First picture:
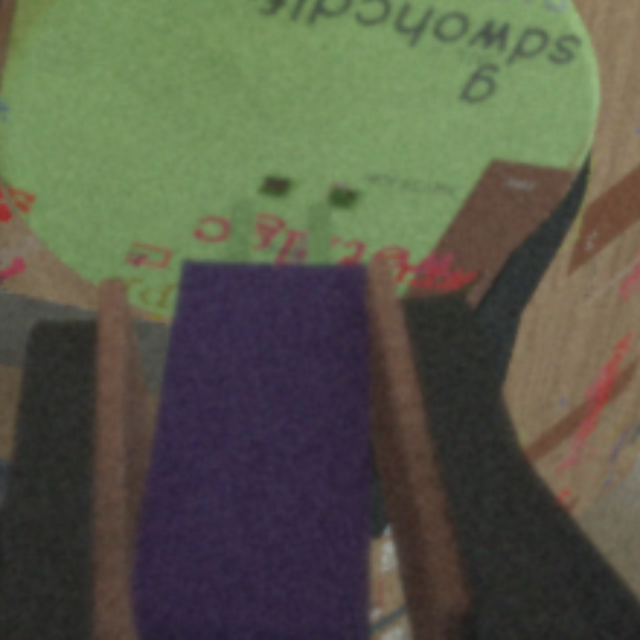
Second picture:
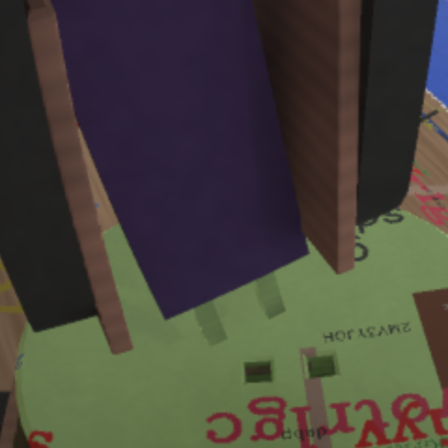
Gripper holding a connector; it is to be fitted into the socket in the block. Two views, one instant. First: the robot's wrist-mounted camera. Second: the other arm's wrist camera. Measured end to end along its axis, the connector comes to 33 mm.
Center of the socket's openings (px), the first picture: (310, 195)
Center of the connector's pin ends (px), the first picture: (282, 209)
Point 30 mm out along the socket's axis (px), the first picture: (373, 568)
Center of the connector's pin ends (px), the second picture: (244, 323)
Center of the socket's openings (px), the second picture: (289, 367)
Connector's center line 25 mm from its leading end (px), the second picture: (156, 63)
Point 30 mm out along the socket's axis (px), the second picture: (272, 49)
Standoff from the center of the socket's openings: 3.9 mm
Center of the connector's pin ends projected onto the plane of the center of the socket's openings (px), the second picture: (247, 351)
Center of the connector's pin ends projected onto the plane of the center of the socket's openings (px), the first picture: (277, 169)

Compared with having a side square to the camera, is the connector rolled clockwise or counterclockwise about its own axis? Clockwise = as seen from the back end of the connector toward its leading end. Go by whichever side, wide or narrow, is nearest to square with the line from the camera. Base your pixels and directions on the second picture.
Counterclockwise

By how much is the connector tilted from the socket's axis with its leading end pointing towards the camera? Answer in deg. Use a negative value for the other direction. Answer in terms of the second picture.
-1

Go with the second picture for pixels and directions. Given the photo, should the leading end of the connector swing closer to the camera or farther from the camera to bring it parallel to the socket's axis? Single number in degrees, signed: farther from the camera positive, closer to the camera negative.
-1

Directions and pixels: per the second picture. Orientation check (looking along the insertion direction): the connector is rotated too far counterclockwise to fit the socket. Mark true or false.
True

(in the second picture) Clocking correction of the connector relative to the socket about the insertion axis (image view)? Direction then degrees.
CW 22 deg

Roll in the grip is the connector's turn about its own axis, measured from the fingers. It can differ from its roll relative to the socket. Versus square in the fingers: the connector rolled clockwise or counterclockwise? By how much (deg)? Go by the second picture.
0°

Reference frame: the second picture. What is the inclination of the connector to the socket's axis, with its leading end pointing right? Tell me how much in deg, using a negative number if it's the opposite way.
8

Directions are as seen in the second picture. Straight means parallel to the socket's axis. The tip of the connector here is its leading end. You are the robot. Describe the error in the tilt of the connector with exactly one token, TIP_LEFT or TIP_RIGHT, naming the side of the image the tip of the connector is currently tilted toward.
TIP_RIGHT

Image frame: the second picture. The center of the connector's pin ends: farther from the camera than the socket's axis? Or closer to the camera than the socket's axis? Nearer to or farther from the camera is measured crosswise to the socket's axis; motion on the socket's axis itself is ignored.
Farther

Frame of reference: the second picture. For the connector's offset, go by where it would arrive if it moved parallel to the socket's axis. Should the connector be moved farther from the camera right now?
No

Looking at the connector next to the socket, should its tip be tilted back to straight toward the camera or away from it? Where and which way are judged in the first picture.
Its tip should be tilted back toward the camera.

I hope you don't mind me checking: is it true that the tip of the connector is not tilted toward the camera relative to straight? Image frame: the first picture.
Yes
